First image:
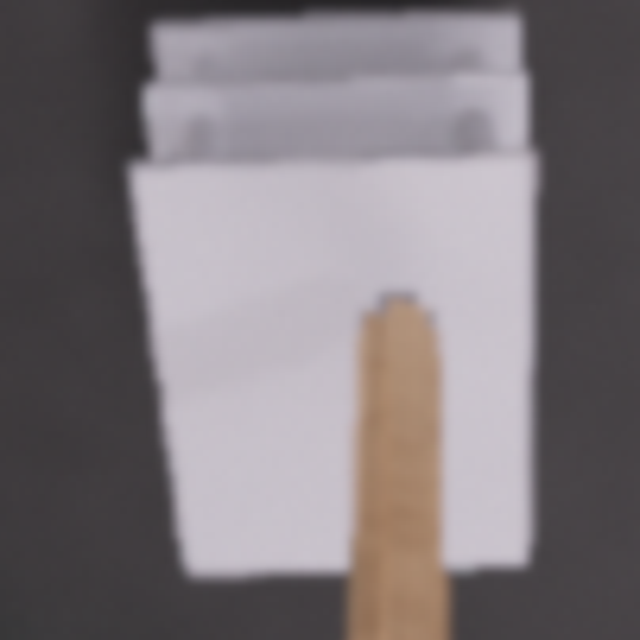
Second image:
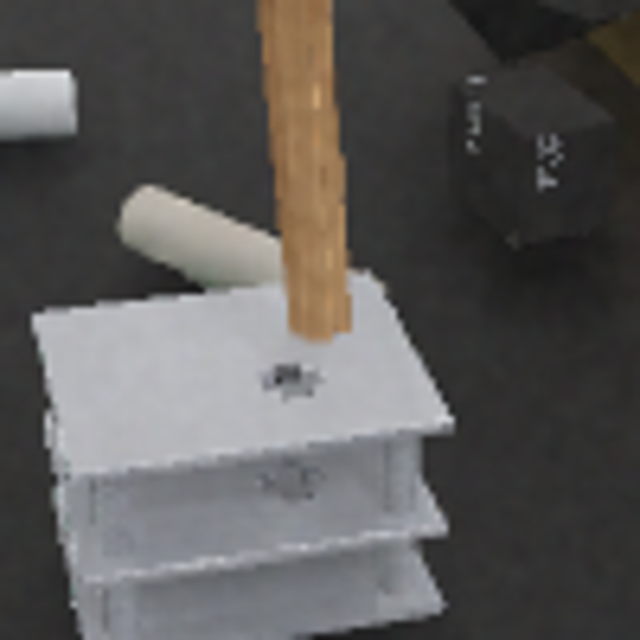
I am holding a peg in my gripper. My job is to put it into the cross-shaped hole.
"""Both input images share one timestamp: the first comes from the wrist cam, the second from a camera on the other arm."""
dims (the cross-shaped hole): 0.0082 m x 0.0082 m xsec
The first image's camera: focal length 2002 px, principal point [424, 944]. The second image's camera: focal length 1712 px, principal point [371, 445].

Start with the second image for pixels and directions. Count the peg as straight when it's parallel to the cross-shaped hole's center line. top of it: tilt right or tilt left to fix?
right
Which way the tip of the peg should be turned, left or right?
It should be turned to the left.
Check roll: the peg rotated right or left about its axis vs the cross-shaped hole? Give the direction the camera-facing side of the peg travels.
Left
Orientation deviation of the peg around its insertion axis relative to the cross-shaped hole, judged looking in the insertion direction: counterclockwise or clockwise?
clockwise
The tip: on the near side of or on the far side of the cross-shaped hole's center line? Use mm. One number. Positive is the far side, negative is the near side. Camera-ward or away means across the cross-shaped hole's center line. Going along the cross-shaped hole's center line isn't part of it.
0.8
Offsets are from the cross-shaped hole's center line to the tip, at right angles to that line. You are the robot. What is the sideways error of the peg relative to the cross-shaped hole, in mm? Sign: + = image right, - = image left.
+3.9 mm
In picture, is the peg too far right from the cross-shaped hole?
Yes
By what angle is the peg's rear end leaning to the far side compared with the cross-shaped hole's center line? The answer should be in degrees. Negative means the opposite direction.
0
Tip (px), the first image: [398, 335]
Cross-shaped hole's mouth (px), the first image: [397, 328]
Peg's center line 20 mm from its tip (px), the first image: [397, 462]
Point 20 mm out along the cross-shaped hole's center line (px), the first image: [399, 437]
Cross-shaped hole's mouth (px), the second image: [291, 379]
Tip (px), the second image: [321, 327]
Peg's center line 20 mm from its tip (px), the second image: [309, 191]
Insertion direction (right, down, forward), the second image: [-0.02, 0.81, 0.58]
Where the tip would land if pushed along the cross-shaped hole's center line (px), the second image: [320, 376]
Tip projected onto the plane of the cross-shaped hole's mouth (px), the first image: [397, 294]
